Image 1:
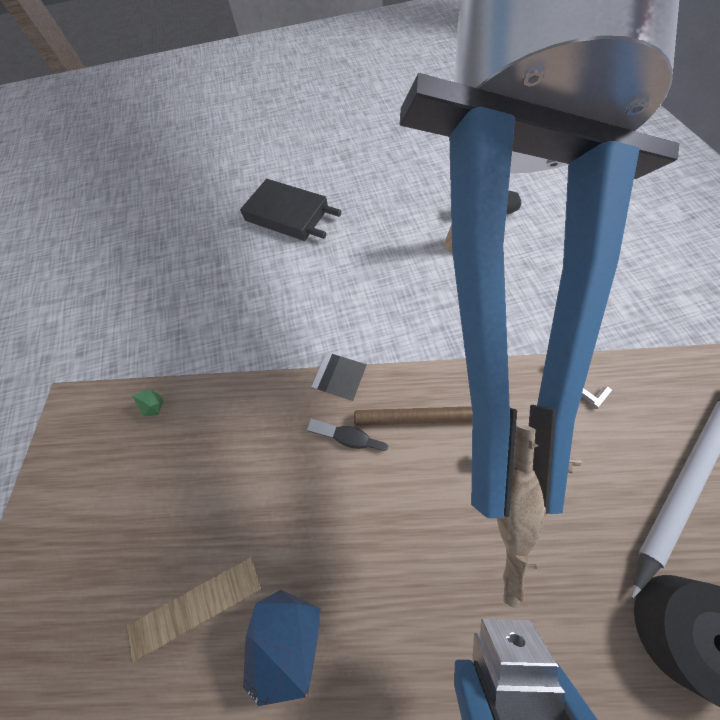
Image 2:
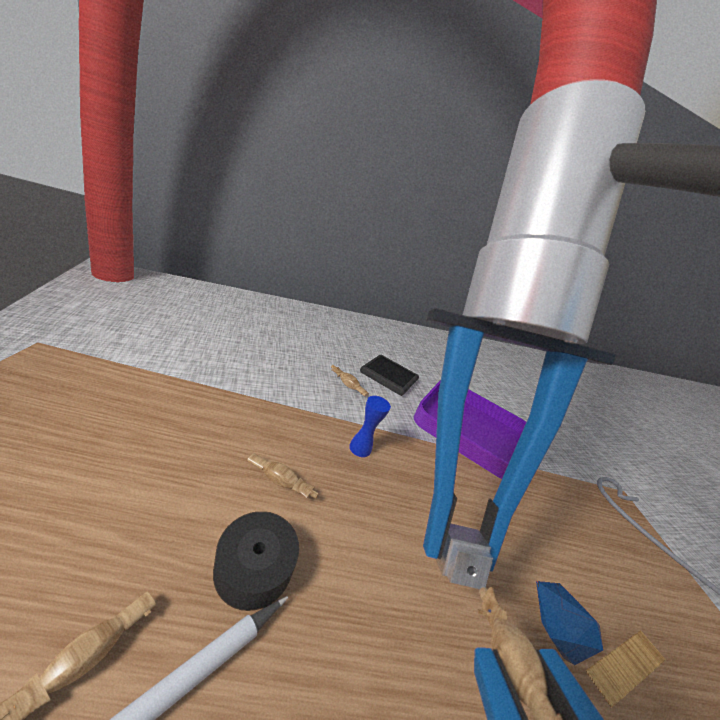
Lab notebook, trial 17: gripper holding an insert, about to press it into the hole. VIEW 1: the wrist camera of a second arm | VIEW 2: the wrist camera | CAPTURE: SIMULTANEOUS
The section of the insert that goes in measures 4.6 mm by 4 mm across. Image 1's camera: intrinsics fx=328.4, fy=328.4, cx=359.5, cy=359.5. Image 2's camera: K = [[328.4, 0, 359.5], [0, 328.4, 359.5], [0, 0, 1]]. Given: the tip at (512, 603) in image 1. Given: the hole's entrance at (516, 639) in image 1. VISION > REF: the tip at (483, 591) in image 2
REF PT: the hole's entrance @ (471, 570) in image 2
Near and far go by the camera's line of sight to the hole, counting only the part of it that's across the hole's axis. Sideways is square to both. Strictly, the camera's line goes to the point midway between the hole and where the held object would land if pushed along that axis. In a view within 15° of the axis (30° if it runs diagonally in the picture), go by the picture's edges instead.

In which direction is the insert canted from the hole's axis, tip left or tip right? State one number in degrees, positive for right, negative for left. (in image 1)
0

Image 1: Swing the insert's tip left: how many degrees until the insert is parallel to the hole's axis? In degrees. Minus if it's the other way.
0

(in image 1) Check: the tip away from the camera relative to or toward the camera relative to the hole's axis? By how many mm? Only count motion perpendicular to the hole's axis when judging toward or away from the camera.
away, 0.7 mm

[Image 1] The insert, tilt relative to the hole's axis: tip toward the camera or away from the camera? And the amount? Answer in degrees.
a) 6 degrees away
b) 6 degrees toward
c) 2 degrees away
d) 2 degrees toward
d
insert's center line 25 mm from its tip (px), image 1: (518, 526)
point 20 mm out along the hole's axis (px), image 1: (521, 579)
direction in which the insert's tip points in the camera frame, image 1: [-0.06, 1.00, 0.03]
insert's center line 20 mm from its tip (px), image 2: (503, 632)
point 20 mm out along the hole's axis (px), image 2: (489, 603)
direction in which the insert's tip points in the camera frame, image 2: [0.01, -0.04, 1.00]
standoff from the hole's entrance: 10.9 mm
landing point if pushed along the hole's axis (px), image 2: (474, 574)
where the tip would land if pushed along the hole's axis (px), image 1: (509, 635)
